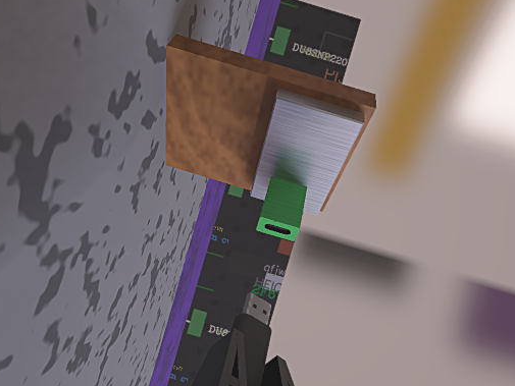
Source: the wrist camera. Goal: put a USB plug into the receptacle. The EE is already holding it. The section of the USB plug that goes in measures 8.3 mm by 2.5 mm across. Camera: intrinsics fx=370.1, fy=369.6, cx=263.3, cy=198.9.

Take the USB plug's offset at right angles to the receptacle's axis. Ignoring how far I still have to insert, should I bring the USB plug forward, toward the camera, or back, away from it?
I should bring it forward.

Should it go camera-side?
Yes.

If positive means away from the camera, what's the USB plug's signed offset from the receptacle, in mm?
+0.8 mm

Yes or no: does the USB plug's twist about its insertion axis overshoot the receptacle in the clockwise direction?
Yes

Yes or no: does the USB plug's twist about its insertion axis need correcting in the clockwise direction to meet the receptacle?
No
